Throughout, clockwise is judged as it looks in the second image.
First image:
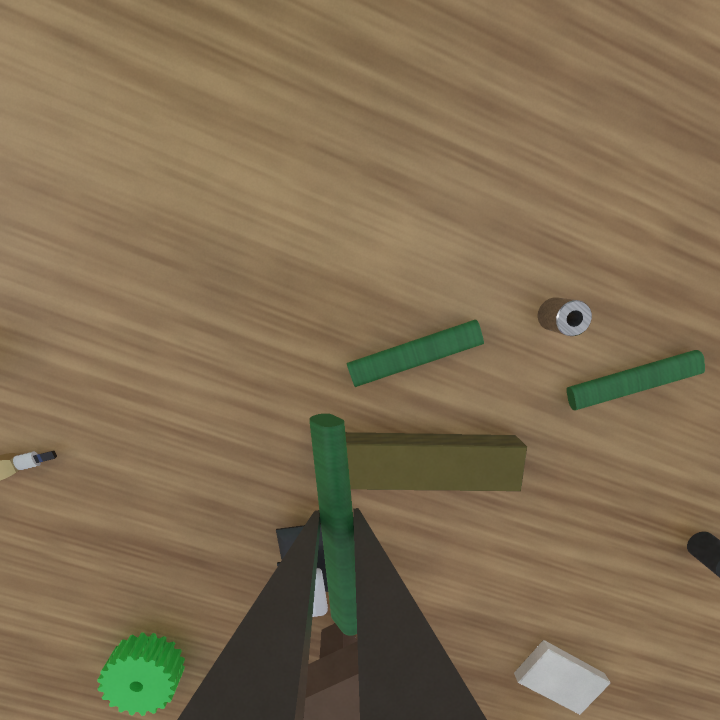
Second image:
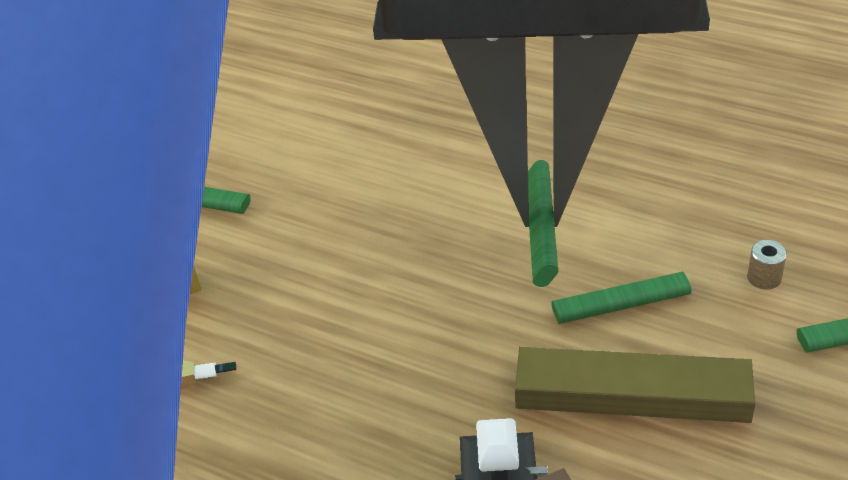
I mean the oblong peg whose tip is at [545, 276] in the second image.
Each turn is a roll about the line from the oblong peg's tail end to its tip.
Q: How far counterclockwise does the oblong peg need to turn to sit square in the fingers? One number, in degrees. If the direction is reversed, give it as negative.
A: 32
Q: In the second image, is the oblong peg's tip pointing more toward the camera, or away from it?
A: toward
